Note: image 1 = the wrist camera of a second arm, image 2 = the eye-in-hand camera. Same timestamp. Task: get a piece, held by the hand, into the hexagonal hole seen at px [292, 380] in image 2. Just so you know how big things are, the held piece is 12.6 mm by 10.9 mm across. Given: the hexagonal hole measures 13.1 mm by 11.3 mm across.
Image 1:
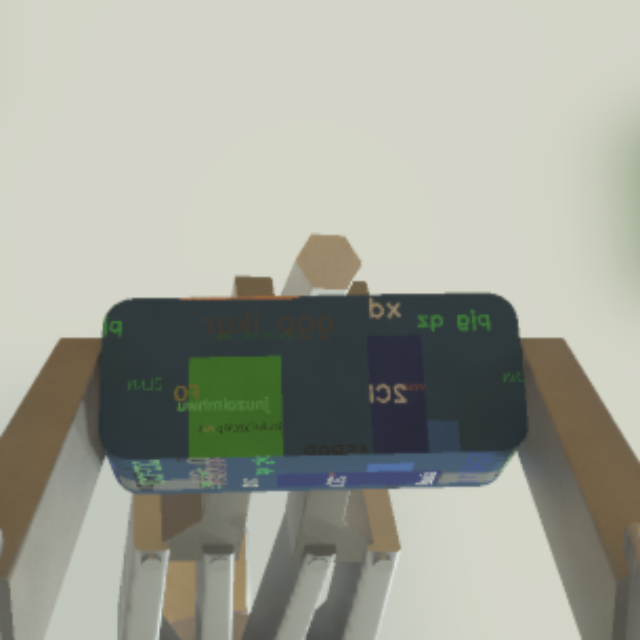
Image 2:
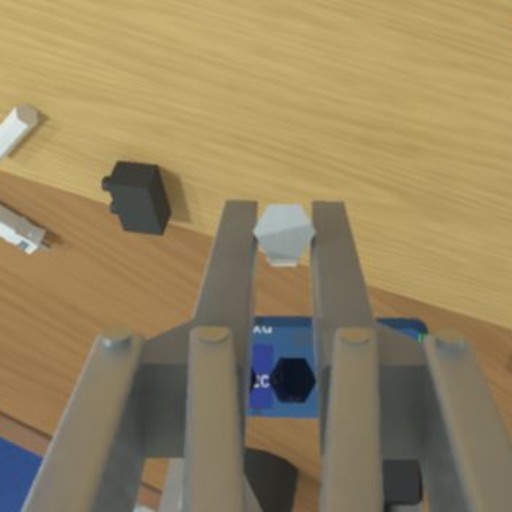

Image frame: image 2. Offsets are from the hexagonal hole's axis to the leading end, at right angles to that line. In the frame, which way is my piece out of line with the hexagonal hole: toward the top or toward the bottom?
top

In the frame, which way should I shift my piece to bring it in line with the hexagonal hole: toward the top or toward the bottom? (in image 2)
bottom

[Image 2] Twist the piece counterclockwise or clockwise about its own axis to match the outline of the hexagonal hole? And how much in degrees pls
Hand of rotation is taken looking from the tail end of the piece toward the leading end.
0°

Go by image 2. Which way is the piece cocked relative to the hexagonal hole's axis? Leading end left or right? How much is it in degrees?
9° left
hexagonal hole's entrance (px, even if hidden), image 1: [328, 436]
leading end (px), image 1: [329, 261]
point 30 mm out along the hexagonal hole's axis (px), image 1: [320, 481]
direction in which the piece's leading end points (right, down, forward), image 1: [0.18, -0.42, -0.89]
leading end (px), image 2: [283, 244]
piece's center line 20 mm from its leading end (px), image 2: [284, 240]
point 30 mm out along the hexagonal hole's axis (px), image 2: [273, 392]
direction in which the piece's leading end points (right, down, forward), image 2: [-0.02, 0.14, 0.99]
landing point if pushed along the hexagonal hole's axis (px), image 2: [287, 245]
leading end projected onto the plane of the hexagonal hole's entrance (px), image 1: [330, 249]
